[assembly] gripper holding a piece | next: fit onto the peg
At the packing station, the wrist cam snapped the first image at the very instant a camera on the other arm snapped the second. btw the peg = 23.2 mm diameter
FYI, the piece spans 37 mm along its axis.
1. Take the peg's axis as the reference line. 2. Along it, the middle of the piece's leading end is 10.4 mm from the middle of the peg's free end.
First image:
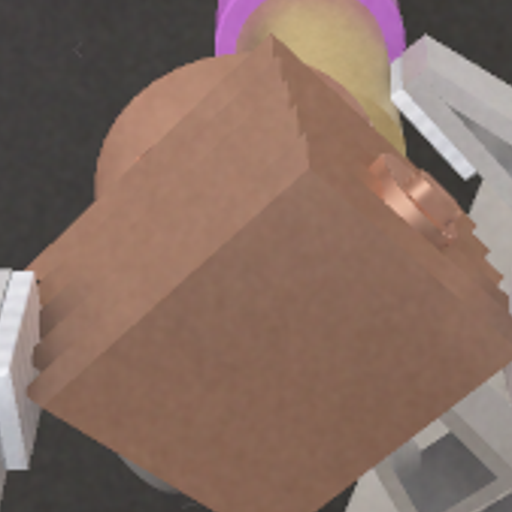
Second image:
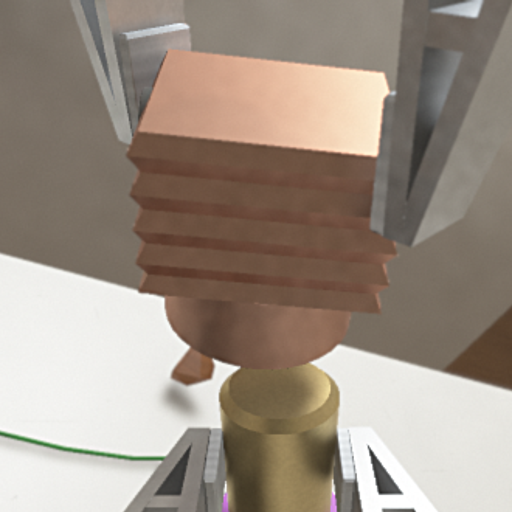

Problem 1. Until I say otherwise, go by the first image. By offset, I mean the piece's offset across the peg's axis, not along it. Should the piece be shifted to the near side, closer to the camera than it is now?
No
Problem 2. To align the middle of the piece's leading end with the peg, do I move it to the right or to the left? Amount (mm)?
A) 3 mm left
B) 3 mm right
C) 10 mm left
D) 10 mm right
D
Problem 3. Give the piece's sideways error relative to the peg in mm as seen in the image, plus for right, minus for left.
-10 mm
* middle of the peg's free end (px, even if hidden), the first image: (319, 174)
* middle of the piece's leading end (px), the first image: (241, 185)
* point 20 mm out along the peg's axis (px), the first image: (325, 261)
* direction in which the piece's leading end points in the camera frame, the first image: [-0.16, -0.61, 0.78]
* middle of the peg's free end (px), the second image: (279, 386)
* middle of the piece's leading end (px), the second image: (258, 309)
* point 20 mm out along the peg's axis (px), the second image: (279, 290)
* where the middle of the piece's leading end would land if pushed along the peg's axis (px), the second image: (259, 355)
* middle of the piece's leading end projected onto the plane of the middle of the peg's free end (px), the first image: (242, 143)
